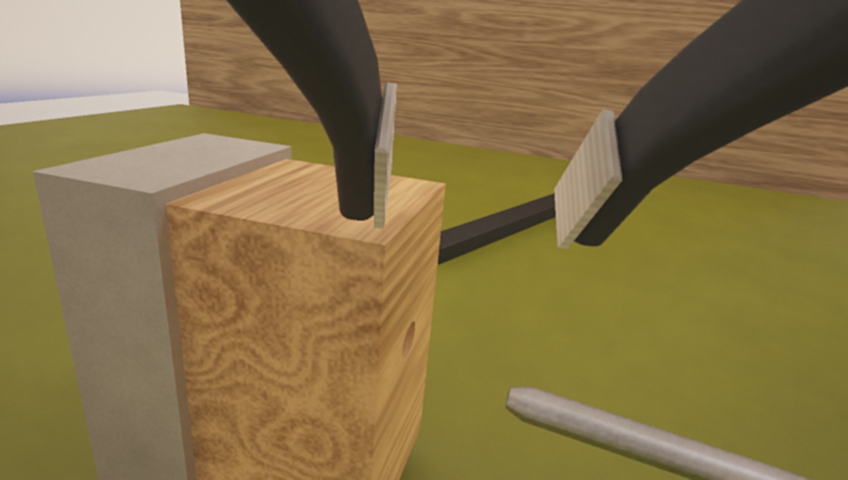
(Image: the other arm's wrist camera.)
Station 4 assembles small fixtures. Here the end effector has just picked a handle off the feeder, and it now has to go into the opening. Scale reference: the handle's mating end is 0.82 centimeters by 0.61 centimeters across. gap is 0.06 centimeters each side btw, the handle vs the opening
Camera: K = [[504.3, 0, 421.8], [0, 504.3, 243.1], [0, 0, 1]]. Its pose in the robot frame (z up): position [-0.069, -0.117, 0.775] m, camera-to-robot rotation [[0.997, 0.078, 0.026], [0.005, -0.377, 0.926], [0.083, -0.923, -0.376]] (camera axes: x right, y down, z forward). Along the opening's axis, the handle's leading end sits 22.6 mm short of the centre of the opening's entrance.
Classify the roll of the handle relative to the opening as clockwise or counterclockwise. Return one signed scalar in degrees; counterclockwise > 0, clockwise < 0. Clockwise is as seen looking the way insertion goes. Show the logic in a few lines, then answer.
Across its leading end, its midline runs from (505, 404) to (510, 390)
Matched to the opening, that would run from (505, 404) to (510, 390)
So it's rolled about 0°
So: 0
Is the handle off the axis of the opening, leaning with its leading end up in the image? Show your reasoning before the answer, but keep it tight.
Leading end at (507, 397)
30 mm back along its center line: (654, 446)
If it were straight, that would be at (659, 434)
The difference has a component of 13.5 px down in the image
At about 5.24 px/mm, that's 13.5 / 5.24 = 2.6 mm
Its tail end leans asin(2.6 / 30) = 5° that way, so its leading end points up in the image
So: Yes
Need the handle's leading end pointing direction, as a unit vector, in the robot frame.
[-0.96, 0.27, 0.10]
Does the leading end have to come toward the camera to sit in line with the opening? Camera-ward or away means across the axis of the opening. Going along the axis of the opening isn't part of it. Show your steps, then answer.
Leading end at (507, 397), opening at (408, 339)
Gap along the axis ≈ 22.6 mm
Pushed straight in, it lands at (405, 372)
Its miss has a component of 4.5 px away from the camera
Scale that way ≈ 0.95 px/mm
Offset = 4.5 / 0.95 = 4.7 mm
So: Yes
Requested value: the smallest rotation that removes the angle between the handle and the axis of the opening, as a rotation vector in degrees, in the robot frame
[-2, -6, 0]
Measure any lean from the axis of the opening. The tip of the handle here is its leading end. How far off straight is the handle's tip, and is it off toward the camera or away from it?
3°, toward the camera
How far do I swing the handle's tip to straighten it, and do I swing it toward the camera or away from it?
3°, away from the camera
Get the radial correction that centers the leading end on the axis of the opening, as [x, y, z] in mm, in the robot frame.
[0.0, 0.2, 8.3]
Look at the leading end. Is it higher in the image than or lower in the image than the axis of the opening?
Lower
